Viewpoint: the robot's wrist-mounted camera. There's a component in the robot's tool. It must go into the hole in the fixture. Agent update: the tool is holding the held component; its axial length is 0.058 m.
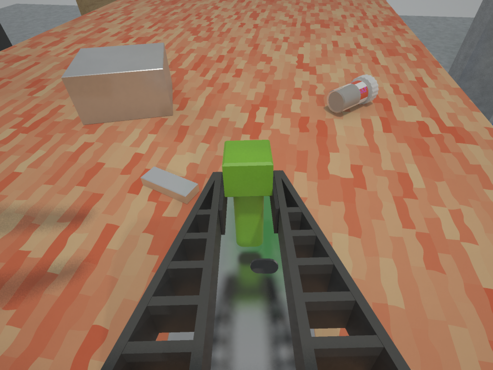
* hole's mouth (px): x=264, y=265
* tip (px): x=249, y=240
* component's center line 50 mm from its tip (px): x=247, y=165
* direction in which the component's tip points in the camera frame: [0.02, 0.80, 0.60]
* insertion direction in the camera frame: [0.01, 0.73, 0.69]
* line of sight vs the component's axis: 42 degrees
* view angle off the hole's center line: 31 degrees
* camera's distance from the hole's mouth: 16.4 cm
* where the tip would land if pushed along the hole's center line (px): x=249, y=249
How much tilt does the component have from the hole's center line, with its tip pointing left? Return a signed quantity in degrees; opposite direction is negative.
-1
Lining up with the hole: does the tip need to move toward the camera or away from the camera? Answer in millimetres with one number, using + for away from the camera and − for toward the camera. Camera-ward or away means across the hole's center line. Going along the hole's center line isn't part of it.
-10
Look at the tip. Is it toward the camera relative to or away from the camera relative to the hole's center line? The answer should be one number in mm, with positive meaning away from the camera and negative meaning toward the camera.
10
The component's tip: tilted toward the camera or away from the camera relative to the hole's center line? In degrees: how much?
toward, 6 degrees
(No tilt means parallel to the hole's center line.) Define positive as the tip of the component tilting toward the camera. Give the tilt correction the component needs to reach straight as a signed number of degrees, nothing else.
-6
